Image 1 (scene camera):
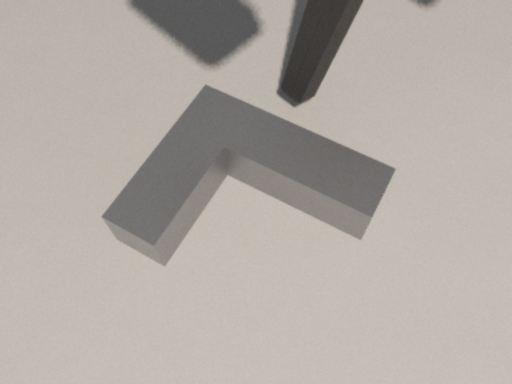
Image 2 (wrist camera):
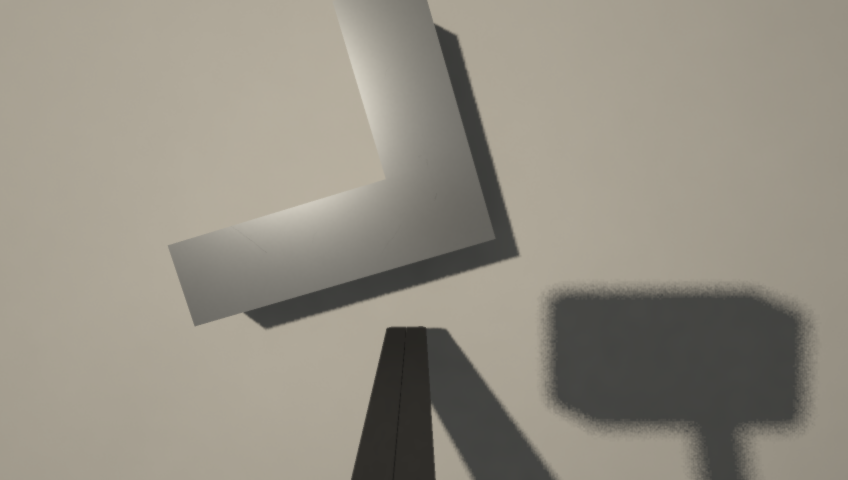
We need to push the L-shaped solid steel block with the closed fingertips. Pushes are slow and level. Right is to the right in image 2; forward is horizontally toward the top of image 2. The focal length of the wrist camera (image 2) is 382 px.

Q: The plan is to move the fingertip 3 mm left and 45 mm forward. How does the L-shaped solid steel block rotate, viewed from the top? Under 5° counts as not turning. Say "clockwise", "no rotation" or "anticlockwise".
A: anticlockwise
